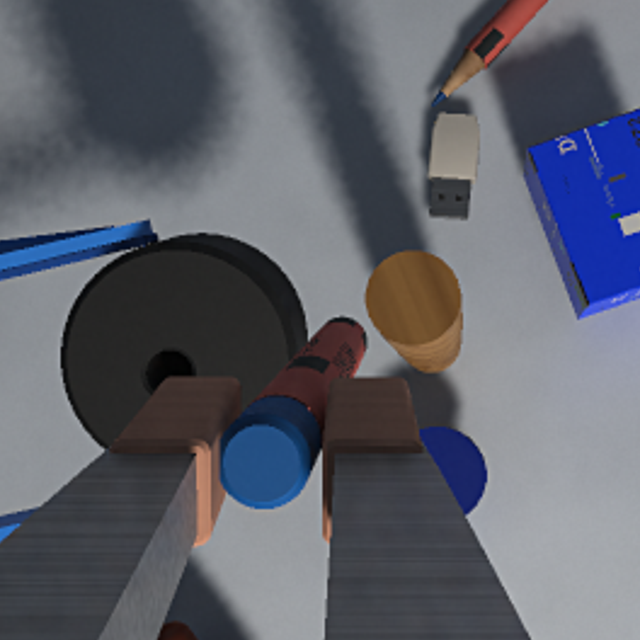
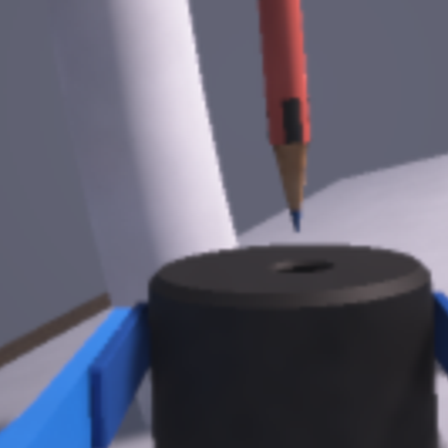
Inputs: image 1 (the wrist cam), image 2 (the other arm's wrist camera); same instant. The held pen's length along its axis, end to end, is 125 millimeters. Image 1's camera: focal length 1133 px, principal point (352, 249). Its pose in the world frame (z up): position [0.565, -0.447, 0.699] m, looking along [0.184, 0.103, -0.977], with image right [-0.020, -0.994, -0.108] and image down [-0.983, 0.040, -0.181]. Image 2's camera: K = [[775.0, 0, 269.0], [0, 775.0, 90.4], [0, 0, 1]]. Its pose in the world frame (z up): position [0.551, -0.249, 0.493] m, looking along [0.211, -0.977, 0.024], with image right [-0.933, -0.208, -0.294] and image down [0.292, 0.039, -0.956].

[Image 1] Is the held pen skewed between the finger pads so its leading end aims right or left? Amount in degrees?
right, 4°
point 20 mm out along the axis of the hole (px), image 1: (149, 392)
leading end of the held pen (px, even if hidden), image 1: (349, 330)
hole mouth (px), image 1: (168, 374)
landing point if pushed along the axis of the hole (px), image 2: (297, 234)
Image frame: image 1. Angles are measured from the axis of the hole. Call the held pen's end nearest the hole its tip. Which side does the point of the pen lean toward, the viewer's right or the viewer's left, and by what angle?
The viewer's right, 2°
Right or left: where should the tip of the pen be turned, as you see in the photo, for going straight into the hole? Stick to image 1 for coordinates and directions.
left
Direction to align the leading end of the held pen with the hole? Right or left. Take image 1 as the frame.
left
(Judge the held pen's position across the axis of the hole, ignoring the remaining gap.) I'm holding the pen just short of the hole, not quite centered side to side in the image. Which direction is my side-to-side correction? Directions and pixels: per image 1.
Leftward.
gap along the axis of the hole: 0.6 mm
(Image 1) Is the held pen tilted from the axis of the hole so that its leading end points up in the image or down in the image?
down
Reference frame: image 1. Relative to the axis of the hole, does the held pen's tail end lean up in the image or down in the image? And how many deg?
up, 2°
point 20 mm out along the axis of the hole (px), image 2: (297, 153)
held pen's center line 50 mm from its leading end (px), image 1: (328, 362)
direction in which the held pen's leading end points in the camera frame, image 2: [0.08, 1.00, -0.01]
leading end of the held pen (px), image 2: (297, 231)
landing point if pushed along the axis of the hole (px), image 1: (349, 330)
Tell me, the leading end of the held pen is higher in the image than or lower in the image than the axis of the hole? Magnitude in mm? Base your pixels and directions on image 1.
higher, 9.5 mm
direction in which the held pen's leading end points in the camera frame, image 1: [0.07, -0.03, 1.00]
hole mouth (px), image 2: (301, 266)
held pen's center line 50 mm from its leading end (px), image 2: (279, 14)
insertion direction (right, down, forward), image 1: [0.03, -0.07, 1.00]
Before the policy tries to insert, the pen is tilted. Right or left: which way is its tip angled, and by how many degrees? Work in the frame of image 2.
Right, 2 degrees
